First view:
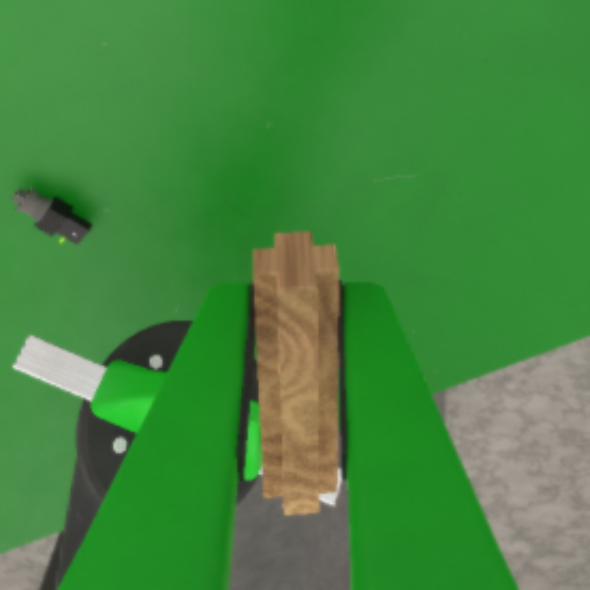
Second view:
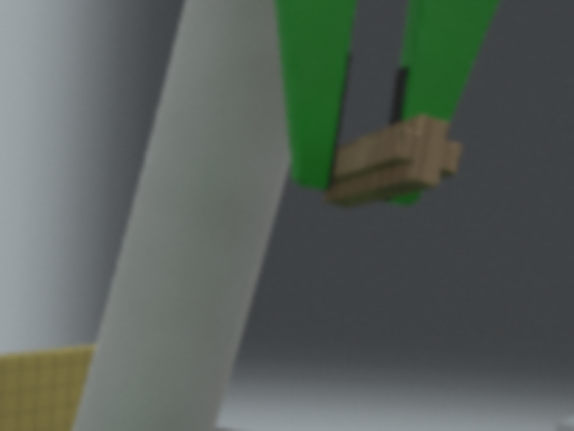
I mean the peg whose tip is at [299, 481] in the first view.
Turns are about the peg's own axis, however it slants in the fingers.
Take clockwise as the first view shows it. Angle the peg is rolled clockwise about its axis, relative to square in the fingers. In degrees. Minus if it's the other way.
-5

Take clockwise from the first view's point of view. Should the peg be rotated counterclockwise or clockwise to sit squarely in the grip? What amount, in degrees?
clockwise, 5 degrees

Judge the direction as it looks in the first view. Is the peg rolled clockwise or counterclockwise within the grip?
counterclockwise

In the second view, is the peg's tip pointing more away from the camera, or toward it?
toward
